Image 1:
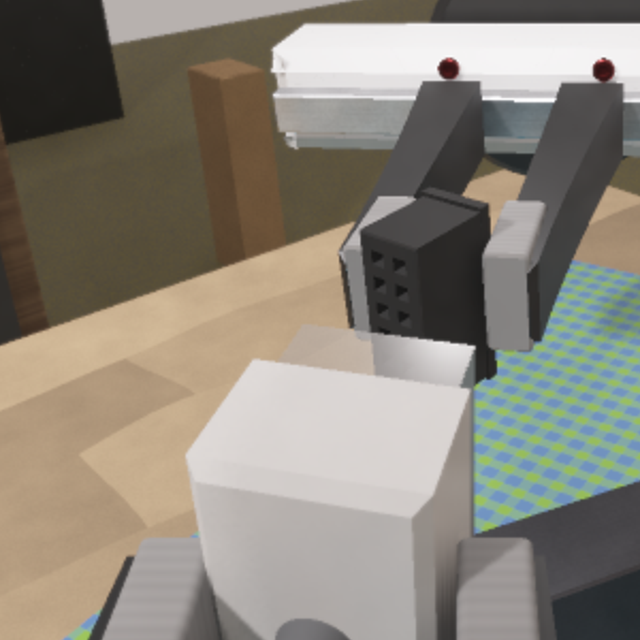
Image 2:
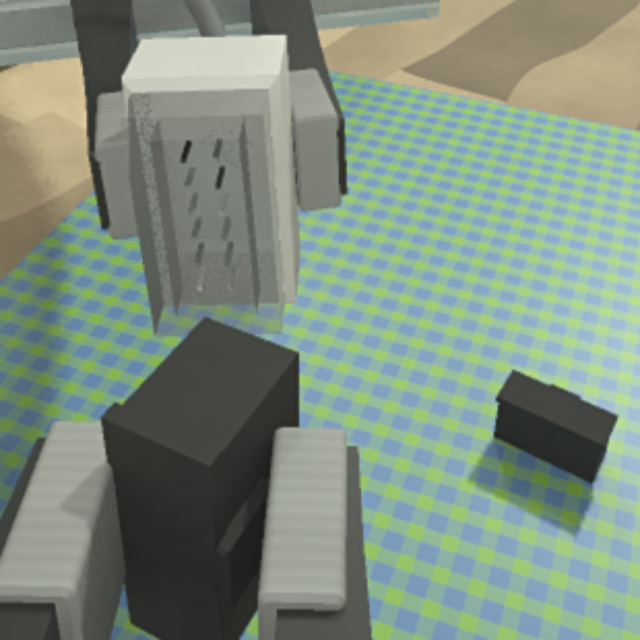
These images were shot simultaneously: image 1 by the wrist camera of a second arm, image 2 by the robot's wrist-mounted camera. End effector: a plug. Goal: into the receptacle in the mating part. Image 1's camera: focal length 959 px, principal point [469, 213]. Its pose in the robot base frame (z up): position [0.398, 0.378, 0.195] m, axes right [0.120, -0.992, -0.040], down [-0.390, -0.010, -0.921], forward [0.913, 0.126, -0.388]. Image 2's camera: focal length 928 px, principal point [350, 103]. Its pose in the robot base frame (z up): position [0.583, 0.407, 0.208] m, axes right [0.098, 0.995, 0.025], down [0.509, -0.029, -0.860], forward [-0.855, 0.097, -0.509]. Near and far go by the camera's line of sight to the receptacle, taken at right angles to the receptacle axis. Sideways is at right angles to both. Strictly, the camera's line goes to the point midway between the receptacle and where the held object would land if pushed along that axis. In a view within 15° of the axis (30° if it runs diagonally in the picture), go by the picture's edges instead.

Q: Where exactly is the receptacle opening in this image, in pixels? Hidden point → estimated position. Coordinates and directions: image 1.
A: [393, 467]
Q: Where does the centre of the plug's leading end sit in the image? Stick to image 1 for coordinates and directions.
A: [394, 327]
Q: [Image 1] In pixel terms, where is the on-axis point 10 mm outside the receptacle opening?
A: [417, 411]
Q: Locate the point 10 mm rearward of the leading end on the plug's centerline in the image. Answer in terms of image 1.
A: [439, 298]
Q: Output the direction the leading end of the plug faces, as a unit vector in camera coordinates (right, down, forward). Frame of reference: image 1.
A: [-0.62, 0.35, -0.70]
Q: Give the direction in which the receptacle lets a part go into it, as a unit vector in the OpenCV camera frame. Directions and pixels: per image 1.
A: [-0.22, 0.45, -0.87]
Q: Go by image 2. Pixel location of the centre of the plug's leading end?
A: [255, 432]
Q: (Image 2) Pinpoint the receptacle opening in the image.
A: [205, 233]
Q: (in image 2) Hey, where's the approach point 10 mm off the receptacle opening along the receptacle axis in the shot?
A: [194, 278]
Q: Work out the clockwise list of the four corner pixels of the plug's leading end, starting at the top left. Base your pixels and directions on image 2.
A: [206, 314], [300, 350], [300, 539], [218, 501]
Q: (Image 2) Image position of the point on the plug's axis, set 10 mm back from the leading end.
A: [202, 504]
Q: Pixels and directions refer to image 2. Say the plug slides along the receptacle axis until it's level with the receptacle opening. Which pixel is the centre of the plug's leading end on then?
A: [277, 254]
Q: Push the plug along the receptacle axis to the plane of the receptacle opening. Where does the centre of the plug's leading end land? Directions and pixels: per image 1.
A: [315, 480]
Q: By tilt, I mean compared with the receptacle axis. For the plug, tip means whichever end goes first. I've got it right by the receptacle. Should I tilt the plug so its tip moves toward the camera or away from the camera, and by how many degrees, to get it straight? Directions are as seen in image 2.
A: Tip away from the camera, 7°
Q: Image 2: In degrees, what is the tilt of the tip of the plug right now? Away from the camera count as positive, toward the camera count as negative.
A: -7°
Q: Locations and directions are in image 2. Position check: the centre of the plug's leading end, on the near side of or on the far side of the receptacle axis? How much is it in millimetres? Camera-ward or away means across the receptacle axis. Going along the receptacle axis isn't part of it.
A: 2 mm to the far side
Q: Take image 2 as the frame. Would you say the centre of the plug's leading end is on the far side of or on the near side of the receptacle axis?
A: far side
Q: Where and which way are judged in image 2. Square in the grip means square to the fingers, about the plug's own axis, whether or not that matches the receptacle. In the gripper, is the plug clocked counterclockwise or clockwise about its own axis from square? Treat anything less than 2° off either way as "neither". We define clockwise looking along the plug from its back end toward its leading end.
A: neither
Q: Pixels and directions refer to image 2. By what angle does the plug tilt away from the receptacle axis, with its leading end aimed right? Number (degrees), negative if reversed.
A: 25
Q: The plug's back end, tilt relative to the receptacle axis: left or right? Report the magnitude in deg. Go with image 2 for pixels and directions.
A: 25° left
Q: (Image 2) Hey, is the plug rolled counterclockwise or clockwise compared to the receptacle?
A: clockwise
